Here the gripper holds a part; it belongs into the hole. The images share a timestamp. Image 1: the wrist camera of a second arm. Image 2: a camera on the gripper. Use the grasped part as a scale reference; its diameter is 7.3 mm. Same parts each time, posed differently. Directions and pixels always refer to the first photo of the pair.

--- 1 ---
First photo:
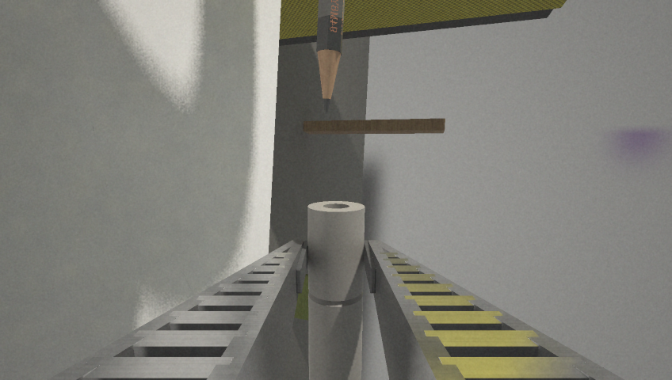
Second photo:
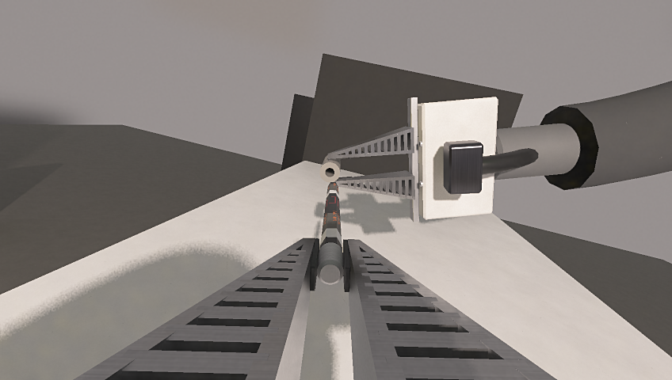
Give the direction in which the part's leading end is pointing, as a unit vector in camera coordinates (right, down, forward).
[-0.06, 0.98, 0.17]

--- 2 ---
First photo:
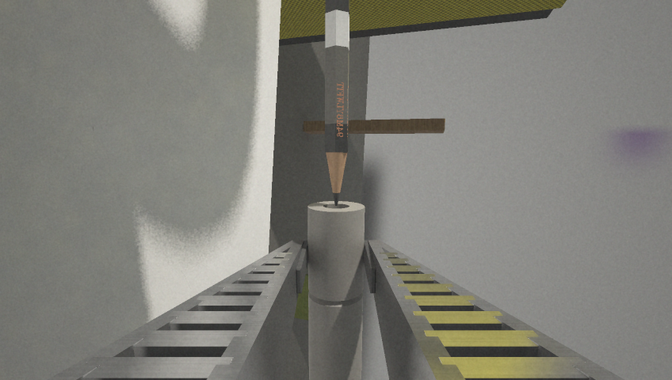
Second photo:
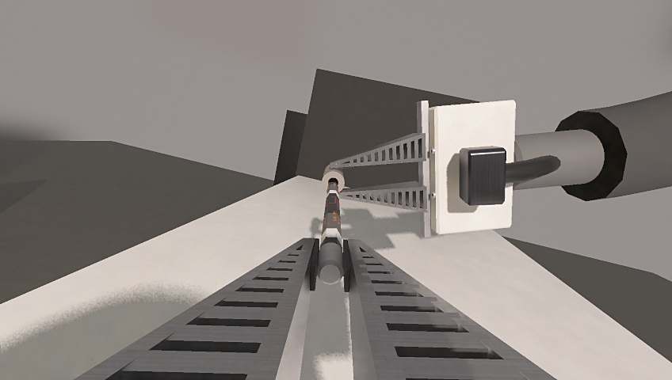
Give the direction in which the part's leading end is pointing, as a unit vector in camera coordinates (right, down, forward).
[-0.01, 0.99, 0.14]
